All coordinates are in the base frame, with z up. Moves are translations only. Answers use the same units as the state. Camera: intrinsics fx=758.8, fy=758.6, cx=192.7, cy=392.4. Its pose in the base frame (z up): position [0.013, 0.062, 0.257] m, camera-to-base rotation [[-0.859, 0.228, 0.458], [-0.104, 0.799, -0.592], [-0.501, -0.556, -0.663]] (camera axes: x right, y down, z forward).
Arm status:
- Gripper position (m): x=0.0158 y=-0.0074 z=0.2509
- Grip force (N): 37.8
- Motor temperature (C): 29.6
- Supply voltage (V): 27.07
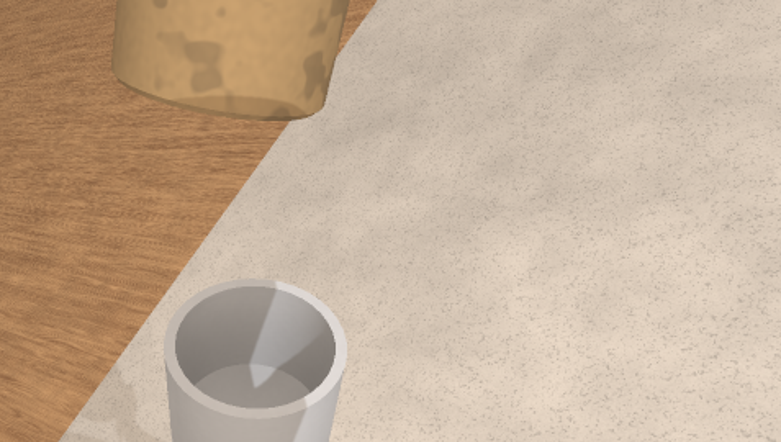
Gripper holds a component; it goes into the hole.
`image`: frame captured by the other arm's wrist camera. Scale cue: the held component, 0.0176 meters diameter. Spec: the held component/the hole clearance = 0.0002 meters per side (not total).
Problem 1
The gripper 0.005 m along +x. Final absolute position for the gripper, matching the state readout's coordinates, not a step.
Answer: x=0.0208 y=-0.0074 z=0.2509
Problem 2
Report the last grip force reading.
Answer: 37.8 N
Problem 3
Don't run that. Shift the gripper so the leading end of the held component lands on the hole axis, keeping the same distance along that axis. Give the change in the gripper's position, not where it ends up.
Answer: x=-0.0038 y=0.0013 z=-0.0021
